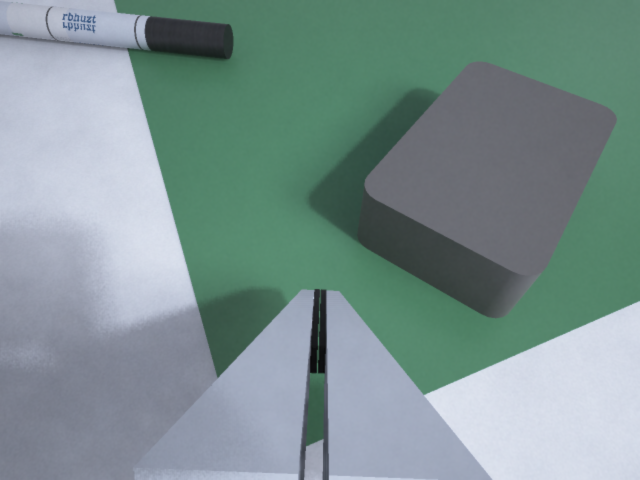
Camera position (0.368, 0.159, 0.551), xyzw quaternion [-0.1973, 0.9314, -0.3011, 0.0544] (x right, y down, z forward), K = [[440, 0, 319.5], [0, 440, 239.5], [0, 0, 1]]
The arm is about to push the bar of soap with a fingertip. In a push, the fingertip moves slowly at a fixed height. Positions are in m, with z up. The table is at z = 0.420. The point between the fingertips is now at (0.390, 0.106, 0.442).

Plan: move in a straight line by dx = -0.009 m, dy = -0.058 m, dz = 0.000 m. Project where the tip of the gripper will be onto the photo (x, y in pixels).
(410, 171)

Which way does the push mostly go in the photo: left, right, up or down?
up

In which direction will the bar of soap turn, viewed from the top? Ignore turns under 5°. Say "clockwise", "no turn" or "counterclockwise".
clockwise
